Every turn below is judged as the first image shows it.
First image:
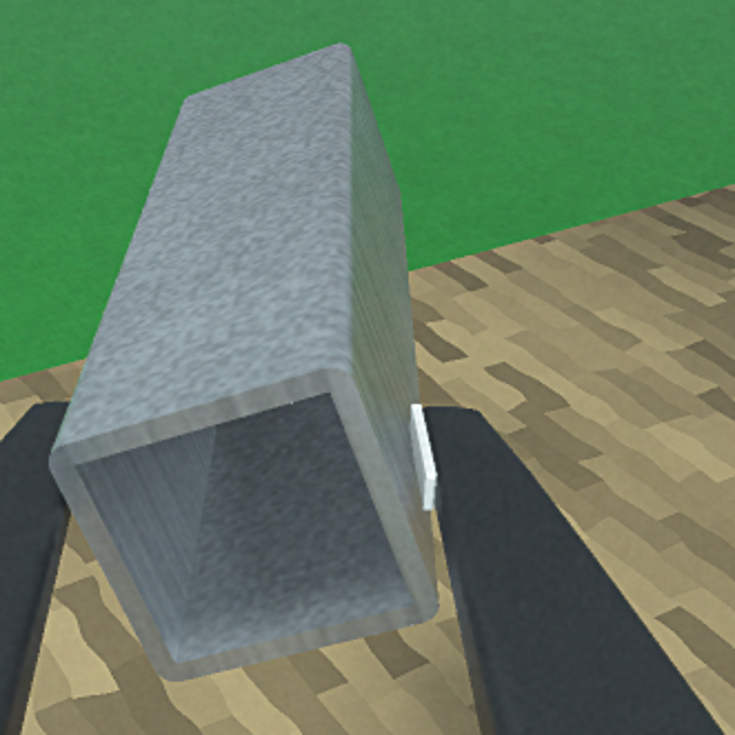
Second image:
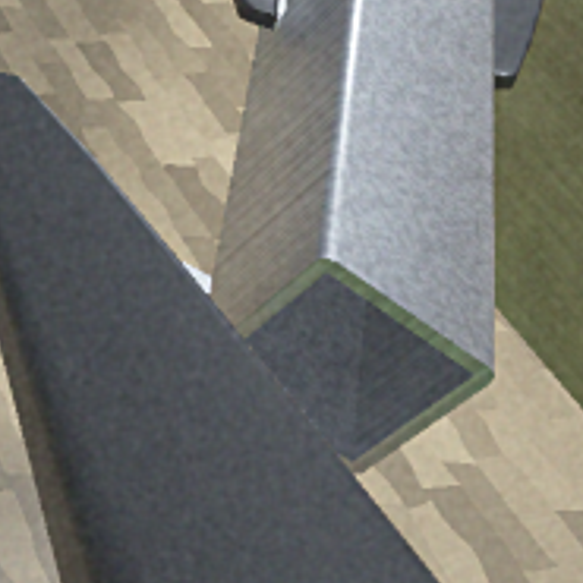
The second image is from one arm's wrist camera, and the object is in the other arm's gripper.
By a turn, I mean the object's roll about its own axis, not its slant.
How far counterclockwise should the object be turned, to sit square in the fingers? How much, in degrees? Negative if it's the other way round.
-21

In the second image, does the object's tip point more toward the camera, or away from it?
Toward
